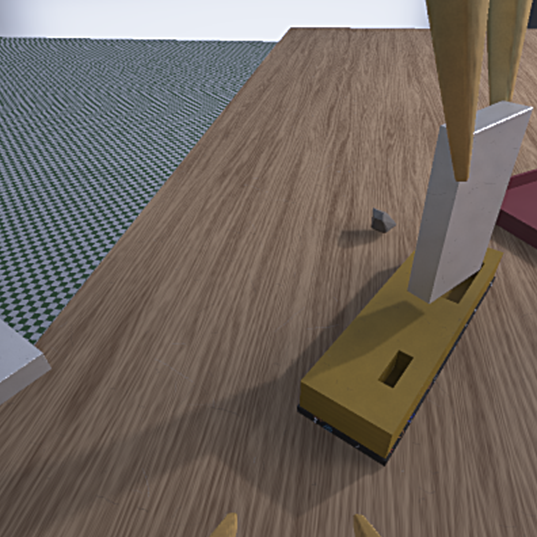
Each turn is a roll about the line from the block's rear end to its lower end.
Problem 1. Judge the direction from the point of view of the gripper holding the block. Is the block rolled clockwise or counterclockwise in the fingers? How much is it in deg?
15° clockwise
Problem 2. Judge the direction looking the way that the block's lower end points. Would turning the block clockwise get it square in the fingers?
no
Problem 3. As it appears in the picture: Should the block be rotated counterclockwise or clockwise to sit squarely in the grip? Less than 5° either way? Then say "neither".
counterclockwise
